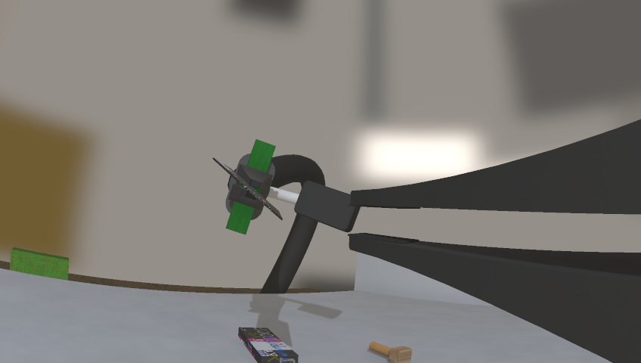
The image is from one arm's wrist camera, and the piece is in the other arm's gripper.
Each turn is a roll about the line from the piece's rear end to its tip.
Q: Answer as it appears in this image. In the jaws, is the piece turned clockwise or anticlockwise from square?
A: clockwise
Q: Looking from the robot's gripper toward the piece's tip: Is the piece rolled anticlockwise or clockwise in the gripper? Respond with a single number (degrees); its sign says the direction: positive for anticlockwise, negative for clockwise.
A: 22.3
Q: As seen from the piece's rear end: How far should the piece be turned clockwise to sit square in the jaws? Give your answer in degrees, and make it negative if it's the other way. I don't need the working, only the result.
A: 22.3
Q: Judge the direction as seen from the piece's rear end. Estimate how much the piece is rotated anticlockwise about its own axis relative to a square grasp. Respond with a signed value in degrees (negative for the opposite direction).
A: 22.3
